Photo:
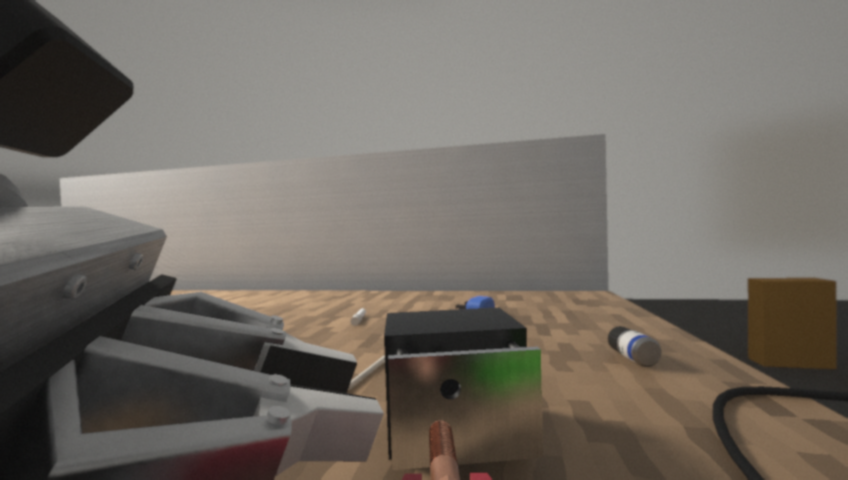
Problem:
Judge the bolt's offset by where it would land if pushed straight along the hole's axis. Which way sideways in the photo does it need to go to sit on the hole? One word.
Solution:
right
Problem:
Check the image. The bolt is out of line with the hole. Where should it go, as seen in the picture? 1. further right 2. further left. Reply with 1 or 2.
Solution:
1
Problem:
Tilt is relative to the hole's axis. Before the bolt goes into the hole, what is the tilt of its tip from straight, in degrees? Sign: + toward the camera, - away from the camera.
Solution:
-3°
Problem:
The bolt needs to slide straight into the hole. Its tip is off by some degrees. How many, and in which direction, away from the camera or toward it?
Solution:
3 degrees, away from the camera.
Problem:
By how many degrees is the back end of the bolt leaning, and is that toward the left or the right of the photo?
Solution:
3°, toward the left.
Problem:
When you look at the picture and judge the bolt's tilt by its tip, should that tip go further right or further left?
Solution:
The tip should go further left.
